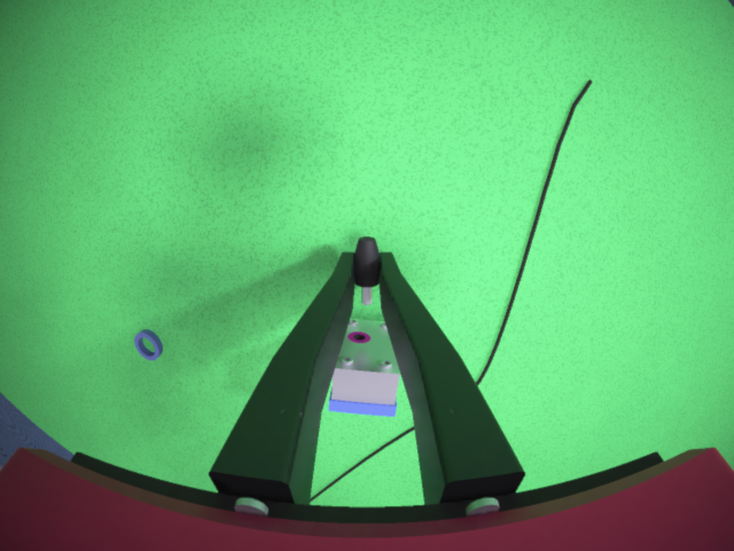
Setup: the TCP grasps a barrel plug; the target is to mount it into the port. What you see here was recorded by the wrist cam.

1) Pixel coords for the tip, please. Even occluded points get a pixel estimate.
(366, 303)
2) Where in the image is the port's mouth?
(359, 337)
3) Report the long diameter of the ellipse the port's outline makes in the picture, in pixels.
13
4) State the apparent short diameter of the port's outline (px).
6
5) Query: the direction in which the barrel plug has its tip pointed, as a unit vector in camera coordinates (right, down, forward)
[0.00, 0.93, 0.38]
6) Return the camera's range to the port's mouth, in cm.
16.2 cm
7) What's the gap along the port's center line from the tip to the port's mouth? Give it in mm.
14.2 mm
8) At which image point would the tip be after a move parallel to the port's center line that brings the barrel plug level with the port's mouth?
(364, 329)
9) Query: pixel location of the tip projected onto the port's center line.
(361, 310)
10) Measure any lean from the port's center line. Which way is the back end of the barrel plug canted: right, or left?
It's canted left.
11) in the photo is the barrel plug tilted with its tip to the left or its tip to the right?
right
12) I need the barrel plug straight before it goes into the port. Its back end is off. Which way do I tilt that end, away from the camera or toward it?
Away from the camera.
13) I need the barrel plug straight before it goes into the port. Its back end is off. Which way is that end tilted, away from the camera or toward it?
Toward the camera.
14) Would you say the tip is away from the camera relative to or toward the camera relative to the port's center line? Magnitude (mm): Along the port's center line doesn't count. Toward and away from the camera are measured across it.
8.7 mm away
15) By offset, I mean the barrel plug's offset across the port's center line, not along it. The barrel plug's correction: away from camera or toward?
Toward the camera.
